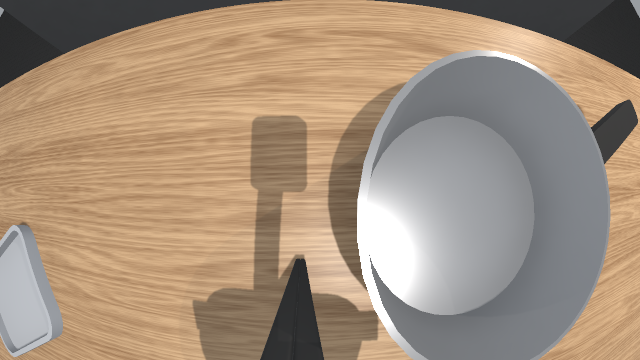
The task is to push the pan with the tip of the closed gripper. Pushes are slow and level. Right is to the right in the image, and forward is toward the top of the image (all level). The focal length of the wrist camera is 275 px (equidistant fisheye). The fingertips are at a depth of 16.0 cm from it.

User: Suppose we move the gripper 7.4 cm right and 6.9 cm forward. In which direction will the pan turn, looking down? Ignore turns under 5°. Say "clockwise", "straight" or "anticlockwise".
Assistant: clockwise

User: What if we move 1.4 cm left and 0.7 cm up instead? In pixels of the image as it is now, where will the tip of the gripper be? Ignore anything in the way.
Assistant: (275, 263)

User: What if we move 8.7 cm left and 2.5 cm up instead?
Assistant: (150, 258)
